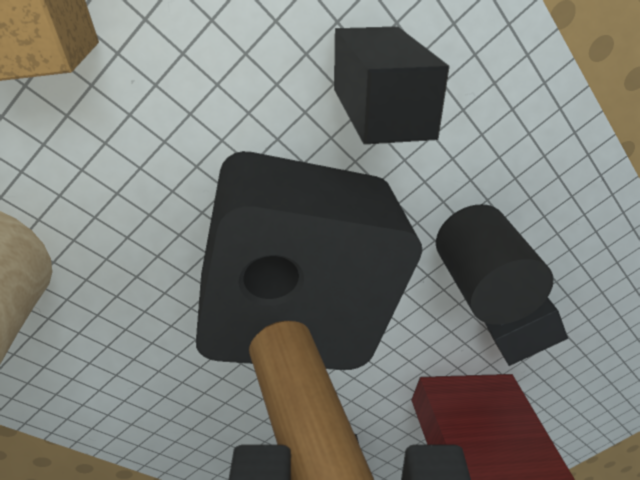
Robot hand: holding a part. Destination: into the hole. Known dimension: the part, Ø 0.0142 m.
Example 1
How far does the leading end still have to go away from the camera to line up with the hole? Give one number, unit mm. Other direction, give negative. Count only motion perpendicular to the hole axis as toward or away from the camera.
0.1

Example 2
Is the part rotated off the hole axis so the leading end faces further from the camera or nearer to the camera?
Nearer

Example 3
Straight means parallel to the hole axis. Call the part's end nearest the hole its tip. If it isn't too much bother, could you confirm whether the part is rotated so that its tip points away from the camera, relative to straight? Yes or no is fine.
No

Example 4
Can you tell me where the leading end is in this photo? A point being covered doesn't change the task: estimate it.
(277, 336)

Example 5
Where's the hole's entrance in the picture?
(271, 281)

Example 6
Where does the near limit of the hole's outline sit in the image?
(269, 259)

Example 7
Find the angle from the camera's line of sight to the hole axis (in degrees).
40

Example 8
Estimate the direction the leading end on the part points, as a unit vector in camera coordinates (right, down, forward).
[-0.34, -0.61, 0.71]

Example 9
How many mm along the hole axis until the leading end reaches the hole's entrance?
20.0 mm

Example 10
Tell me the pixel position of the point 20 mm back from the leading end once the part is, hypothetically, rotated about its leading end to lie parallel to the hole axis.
(285, 412)

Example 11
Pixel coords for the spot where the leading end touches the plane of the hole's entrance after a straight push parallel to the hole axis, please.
(271, 281)

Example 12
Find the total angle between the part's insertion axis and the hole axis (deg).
12
